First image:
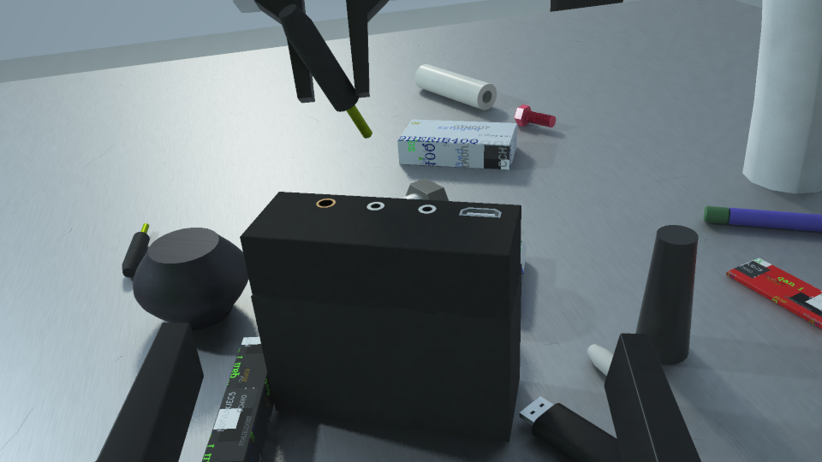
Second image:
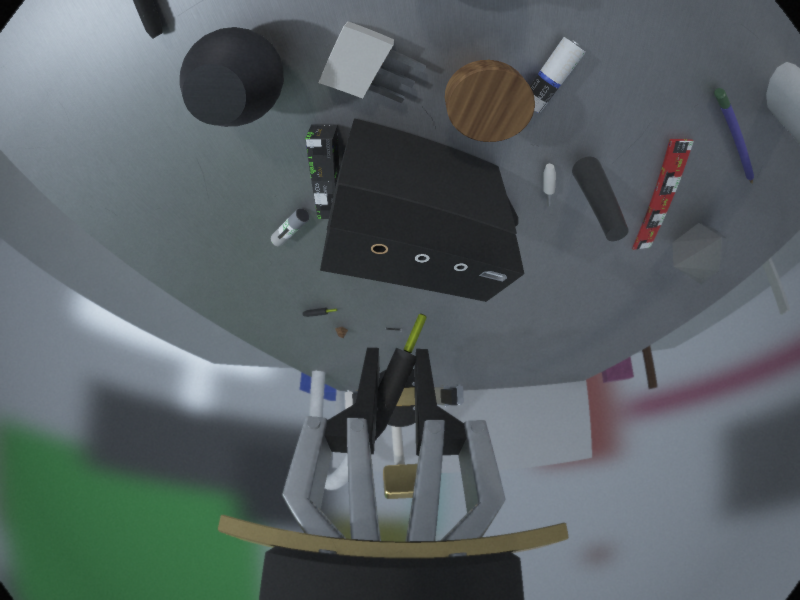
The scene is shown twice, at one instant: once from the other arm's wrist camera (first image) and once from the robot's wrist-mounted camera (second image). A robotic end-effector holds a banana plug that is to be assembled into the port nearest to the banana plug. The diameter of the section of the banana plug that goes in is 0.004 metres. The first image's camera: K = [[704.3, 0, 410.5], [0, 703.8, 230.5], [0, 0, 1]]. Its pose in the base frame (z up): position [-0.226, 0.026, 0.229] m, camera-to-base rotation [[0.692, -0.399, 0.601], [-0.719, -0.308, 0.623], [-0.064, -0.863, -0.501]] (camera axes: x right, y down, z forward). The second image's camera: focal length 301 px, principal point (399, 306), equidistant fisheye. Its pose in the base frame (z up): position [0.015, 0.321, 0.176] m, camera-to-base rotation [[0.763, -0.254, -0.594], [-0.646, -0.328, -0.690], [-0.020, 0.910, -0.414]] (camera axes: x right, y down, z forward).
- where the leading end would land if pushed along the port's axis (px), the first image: (375, 204)
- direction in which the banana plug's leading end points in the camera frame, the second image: [0.40, -0.90, 0.15]
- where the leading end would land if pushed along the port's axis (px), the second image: (422, 256)
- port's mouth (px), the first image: (375, 206)
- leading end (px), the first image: (368, 135)
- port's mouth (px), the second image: (422, 258)

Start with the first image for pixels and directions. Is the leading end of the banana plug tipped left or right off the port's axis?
right

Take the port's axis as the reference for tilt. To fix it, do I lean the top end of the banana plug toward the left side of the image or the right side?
Right side
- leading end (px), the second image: (423, 314)
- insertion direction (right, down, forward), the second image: [0.02, -0.91, 0.41]
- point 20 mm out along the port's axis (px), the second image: (422, 294)

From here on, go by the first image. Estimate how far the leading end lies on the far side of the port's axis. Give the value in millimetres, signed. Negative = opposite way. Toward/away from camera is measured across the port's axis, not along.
1
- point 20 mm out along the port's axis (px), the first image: (371, 161)

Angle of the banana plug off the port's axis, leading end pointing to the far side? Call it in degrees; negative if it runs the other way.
15.3

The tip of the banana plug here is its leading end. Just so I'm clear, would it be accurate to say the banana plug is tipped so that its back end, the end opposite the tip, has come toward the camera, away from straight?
Yes
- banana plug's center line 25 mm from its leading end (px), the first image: (337, 88)
